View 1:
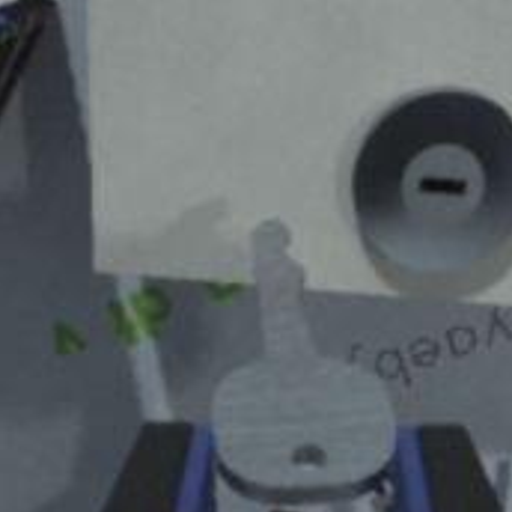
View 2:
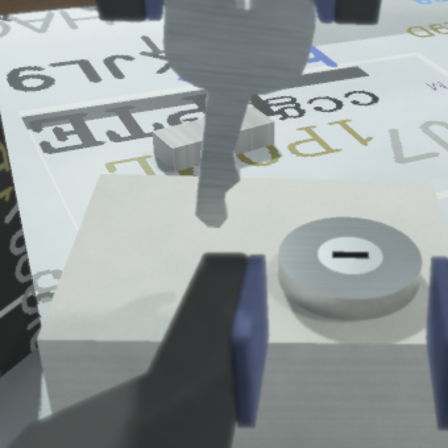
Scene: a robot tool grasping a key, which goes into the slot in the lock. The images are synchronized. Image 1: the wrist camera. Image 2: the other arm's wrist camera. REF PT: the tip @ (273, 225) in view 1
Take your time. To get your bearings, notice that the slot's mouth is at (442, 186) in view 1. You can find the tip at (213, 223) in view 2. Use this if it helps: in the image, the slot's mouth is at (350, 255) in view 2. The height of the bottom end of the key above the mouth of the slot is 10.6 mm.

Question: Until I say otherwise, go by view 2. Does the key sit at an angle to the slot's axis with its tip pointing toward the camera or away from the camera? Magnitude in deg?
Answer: away, 16 deg
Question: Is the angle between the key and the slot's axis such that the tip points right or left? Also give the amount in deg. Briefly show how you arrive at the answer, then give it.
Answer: Tip at (213, 223)
30 mm back along its center line: (229, 100)
If it were straight, that would be at (208, 72)
The difference has a component of 24.9 px right
At about 6.13 px/mm, that's 24.9 / 6.13 = 4.1 mm
Its tail end leans asin(4.1 / 30) = 8° that way, so its tip points left
=> left, 8 deg
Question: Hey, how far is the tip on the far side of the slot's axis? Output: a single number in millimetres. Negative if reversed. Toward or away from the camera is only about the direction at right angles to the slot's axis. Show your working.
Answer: View 2: tip at (213, 223), slot at (350, 255)
View 1: tip at (273, 225), slot at (442, 186)
Let g be the gap along the axis, d the offset away from view 2's camera, and s the offset to the right in view 2
s ≈ -26.8 mm
In view 2 it looks 4.1 mm out along the axis: 0.82 g + 0.56 d + 0.05 s = 4.1
In view 1 it looks -6.6 mm out along the axis: 0.29 g - 0.8 d + 0.53 s = -6.6
Solving: g = 10.5 mm, d = -5.7 mm
=> -5.7
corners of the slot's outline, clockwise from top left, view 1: (420, 176), (467, 180), (464, 195), (418, 191)
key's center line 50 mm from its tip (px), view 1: (308, 464)
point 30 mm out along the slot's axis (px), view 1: (470, 245)
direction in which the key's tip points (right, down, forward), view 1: [-0.10, -0.71, 0.69]
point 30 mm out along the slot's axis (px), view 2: (360, 120)
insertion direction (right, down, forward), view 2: [-0.06, 0.82, 0.57]
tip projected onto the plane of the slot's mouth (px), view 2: (215, 268)
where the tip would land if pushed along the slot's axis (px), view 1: (275, 206)
